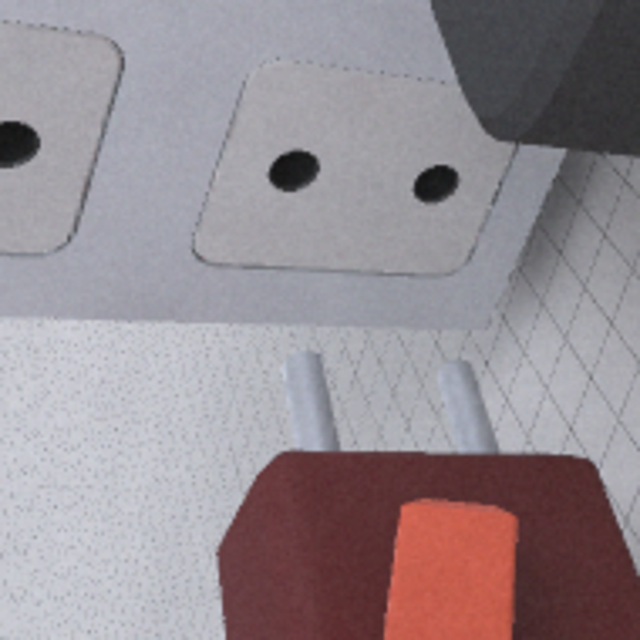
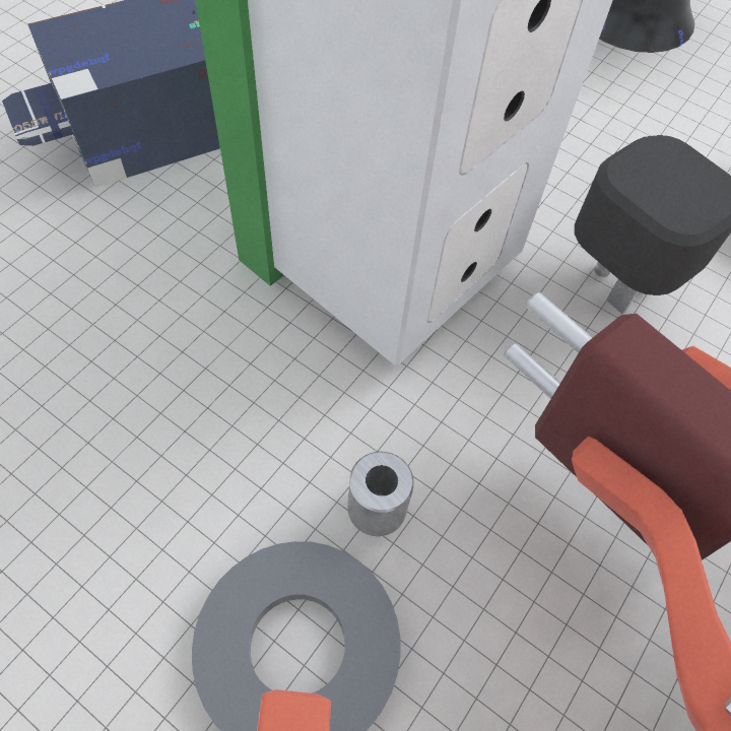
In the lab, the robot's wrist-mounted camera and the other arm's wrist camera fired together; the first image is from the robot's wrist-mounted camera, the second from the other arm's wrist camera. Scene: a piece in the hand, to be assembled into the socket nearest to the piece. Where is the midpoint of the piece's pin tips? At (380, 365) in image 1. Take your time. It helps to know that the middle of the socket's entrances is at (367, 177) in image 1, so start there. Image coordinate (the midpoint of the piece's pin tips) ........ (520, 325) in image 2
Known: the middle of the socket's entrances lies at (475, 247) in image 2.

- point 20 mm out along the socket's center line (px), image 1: (409, 285)
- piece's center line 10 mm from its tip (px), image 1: (399, 439)
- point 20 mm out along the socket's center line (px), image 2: (543, 295)
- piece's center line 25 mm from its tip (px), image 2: (606, 401)
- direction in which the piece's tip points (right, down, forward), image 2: [-0.65, -0.67, 0.36]
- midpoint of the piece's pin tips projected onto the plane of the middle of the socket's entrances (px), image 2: (447, 271)
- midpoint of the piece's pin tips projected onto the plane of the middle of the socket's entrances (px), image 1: (340, 244)
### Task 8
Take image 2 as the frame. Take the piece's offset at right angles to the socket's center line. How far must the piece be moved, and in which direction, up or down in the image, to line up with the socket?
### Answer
8.3 mm up
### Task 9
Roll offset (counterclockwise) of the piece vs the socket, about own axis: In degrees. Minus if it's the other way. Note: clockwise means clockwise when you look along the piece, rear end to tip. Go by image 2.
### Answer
-3.1
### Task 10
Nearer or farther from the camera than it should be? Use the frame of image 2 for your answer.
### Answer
nearer
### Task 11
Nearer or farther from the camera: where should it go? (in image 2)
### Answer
farther
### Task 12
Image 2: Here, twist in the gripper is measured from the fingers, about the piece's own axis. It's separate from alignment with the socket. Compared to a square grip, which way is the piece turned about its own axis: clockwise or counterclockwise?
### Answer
clockwise
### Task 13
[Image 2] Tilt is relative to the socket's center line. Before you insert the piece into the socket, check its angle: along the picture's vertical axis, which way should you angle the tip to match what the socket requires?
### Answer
Down
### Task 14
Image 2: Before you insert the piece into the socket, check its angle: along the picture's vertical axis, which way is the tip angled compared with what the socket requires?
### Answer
Up
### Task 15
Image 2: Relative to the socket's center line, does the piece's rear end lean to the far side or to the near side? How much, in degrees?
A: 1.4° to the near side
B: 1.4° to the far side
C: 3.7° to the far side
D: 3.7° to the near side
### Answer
D
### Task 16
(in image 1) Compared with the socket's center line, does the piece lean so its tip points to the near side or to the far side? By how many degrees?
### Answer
5.1° to the near side
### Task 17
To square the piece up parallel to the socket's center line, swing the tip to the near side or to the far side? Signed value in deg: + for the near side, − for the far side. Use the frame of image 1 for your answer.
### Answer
-5.1
